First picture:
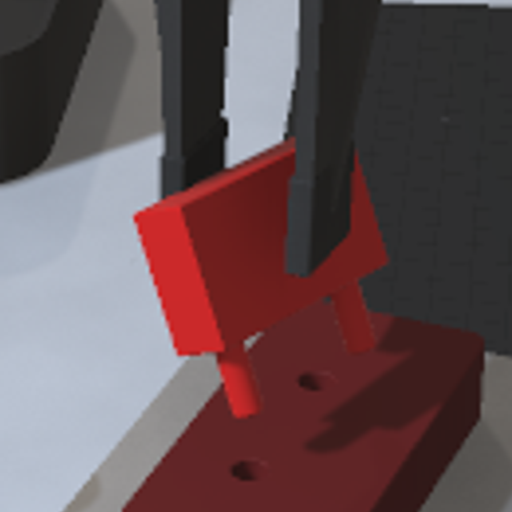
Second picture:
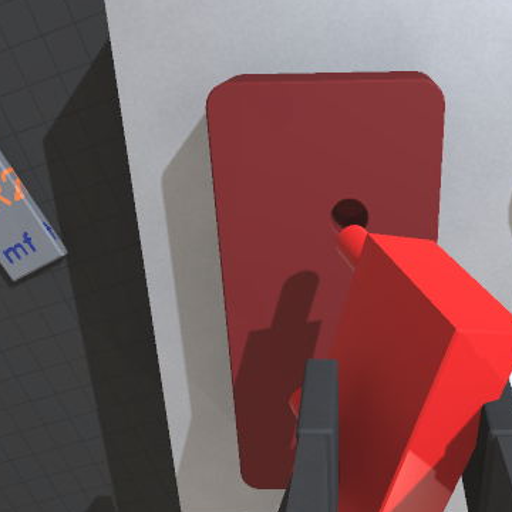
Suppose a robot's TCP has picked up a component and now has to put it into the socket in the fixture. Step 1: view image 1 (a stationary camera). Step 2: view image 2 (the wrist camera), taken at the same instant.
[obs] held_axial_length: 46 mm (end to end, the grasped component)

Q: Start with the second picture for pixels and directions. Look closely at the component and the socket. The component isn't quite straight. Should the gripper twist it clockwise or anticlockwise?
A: anticlockwise
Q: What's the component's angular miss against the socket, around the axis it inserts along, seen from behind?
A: 15.7 degrees clockwise
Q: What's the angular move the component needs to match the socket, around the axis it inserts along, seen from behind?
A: 15.7 degrees counterclockwise
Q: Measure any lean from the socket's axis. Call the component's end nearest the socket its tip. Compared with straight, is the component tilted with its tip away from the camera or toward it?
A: It's tilted with its tip toward the camera.
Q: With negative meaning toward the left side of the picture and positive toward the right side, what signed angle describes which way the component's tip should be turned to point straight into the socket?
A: +24.1°
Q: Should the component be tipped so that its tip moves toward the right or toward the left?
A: Its tip should move toward the right.
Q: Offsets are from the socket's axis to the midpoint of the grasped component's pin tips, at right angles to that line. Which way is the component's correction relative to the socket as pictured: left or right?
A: Right
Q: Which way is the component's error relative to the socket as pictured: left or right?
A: Left
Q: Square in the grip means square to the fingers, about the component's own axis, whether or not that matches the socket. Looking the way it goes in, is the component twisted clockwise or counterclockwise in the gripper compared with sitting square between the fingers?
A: It's twisted clockwise in the gripper.
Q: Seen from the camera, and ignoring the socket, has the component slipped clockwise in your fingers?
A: Yes
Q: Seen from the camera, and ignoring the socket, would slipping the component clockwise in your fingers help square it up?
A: No
